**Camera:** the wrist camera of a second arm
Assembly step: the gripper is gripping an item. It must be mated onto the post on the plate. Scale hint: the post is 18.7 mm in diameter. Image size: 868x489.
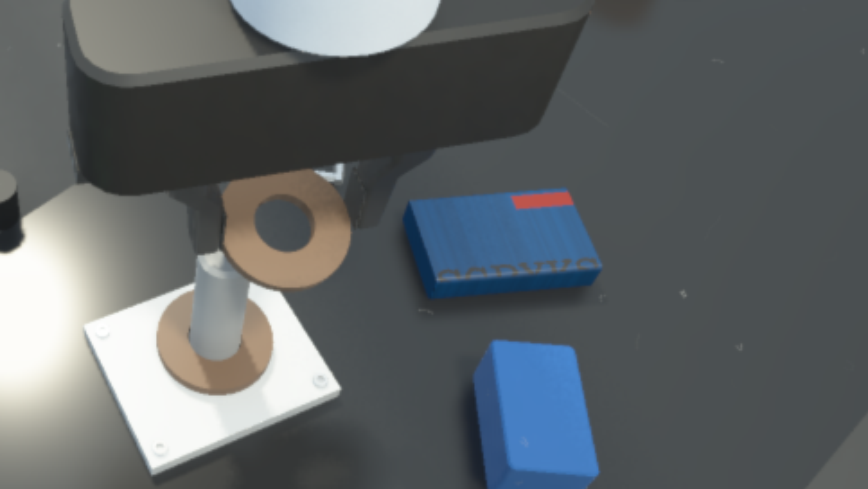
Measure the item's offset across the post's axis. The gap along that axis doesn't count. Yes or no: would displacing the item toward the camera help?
Yes
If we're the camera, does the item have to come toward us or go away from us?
toward us
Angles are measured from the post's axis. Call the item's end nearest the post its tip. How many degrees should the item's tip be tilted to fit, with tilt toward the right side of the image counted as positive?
10°
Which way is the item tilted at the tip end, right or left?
Left
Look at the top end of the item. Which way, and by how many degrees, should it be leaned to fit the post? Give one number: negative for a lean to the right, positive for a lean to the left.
+10°
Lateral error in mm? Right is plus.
16.0 mm
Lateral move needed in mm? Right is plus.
-16.0 mm
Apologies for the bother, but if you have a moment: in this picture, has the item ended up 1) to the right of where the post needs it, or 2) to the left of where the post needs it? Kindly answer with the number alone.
1
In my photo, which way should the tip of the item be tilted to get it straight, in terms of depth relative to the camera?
Toward the camera
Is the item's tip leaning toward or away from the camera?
It's leaning away from the camera.
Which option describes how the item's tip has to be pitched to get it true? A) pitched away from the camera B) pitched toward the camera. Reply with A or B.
B
